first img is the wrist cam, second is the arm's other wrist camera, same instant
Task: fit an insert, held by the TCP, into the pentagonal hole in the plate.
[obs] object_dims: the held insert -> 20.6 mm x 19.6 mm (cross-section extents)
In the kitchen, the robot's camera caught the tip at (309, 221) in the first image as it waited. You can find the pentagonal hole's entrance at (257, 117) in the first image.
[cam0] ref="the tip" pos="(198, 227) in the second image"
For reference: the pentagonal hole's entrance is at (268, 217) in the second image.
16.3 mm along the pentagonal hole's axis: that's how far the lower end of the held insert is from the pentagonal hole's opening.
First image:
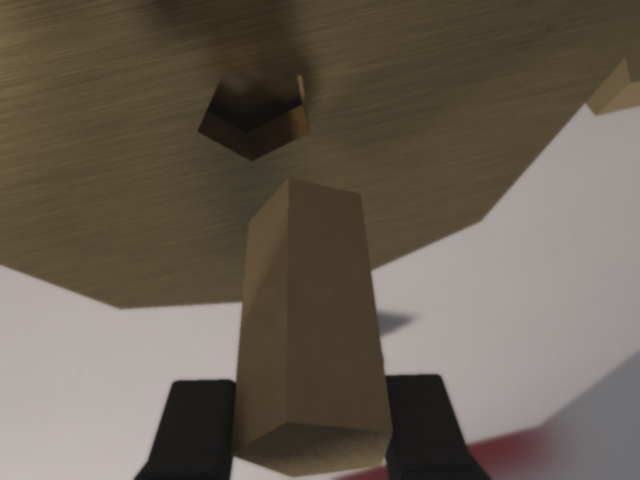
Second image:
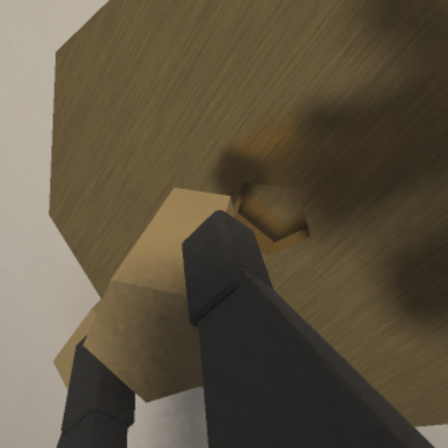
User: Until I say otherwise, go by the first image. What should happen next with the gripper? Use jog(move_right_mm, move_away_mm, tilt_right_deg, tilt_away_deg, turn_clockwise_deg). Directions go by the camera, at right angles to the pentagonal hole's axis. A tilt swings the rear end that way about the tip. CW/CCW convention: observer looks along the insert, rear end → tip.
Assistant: jog(-4.6, -11.6, 10, 9, -7)
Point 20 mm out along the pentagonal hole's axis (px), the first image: (276, 204)
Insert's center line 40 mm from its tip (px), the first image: (316, 451)
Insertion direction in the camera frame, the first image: [-0.21, -0.82, 0.54]
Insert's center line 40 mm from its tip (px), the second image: (151, 341)
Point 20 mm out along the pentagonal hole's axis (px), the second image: (245, 256)
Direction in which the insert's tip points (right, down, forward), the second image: [0.25, -0.26, 0.93]
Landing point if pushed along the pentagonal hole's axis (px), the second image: (221, 200)
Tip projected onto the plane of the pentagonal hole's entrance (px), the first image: (292, 156)

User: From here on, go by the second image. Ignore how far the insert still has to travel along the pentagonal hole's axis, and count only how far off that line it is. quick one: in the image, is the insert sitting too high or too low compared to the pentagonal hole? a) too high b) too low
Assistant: a
